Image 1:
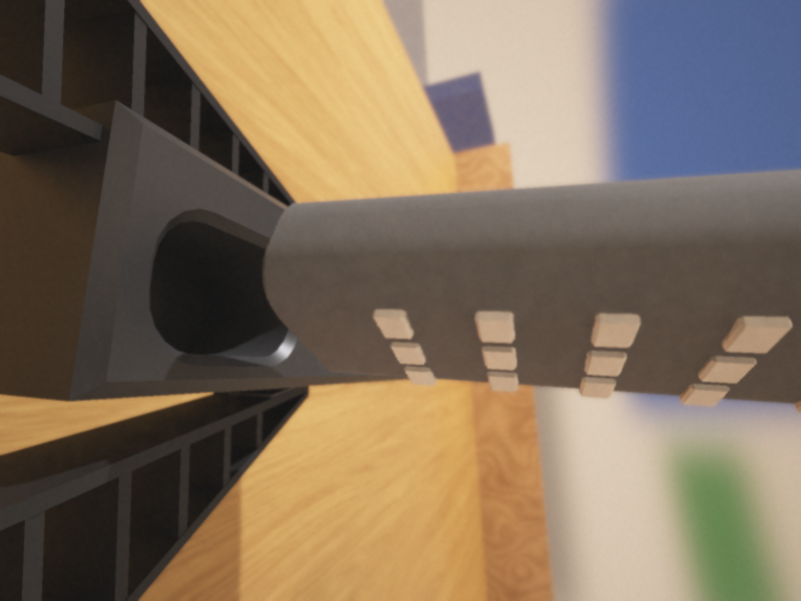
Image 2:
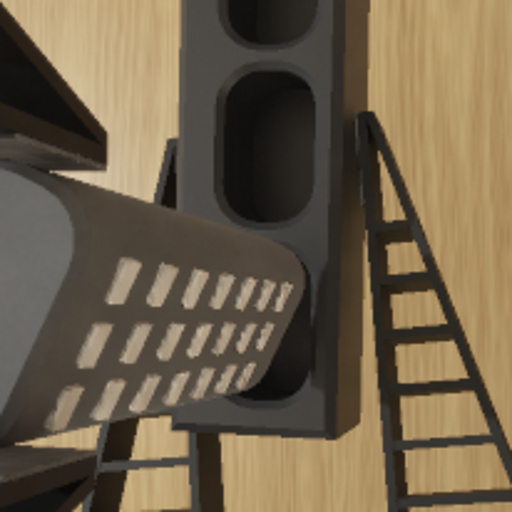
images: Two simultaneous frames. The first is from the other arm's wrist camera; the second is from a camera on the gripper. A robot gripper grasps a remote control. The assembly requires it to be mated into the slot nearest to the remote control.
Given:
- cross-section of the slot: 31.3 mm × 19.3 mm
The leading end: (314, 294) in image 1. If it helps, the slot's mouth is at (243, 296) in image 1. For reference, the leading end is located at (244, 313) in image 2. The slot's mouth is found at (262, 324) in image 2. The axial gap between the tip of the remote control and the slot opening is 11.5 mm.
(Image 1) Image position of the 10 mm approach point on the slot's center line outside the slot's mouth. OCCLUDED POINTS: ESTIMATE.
(297, 295)
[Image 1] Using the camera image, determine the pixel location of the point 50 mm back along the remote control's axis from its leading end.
(680, 297)
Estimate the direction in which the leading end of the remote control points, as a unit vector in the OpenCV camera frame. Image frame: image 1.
[-0.95, -0.01, 0.30]
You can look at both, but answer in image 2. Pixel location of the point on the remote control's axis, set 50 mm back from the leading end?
(150, 311)
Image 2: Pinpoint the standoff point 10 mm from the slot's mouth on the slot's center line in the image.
(248, 326)
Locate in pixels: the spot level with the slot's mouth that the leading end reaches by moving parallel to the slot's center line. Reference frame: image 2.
(260, 312)
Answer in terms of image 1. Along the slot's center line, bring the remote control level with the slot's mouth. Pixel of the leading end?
(254, 295)
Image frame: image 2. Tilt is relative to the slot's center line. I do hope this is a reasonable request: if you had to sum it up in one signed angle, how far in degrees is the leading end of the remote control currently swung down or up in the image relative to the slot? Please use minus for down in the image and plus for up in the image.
-2°
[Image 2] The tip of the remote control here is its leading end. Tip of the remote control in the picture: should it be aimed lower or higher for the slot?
higher
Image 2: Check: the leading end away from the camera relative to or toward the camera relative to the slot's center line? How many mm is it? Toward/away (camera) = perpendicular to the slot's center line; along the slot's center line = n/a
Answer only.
0 mm
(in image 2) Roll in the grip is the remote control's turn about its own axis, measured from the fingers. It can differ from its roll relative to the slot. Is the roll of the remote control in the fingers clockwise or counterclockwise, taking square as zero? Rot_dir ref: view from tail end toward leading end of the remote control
Clockwise
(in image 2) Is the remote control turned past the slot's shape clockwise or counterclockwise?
clockwise
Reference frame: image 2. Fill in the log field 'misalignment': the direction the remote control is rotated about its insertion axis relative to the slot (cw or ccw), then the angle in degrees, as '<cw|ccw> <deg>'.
cw 24
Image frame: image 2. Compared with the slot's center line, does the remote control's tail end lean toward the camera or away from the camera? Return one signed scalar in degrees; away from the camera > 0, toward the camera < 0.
-1
